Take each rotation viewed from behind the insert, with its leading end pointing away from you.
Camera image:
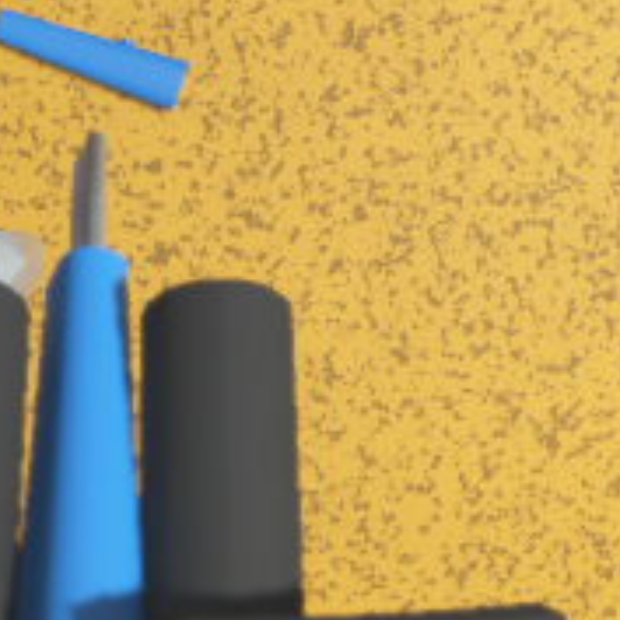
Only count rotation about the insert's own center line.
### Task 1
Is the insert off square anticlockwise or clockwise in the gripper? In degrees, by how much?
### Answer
16.0° clockwise
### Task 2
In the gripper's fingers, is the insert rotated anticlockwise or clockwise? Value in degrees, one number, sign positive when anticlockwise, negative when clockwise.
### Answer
-16.0
